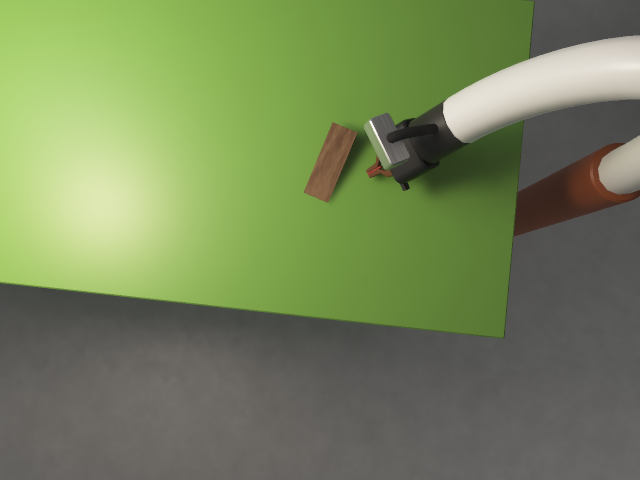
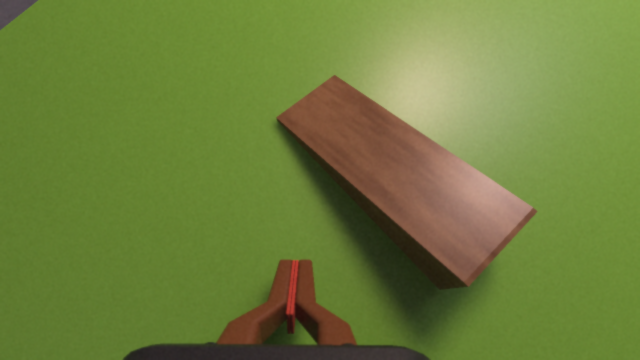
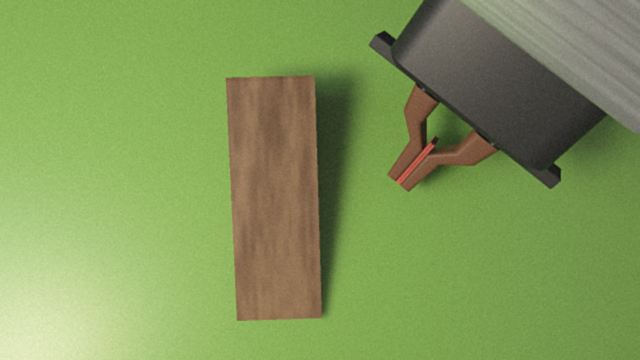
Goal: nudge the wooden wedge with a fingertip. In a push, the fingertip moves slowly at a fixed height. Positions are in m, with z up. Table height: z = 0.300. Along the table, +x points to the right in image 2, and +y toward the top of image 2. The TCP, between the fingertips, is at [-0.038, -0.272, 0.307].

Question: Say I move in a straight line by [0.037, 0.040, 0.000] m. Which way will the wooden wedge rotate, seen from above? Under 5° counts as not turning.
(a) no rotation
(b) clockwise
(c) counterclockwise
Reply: b

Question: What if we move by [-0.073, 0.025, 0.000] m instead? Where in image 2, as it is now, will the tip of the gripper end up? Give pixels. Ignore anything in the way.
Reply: [131, 209]

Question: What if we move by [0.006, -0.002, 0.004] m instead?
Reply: [310, 272]
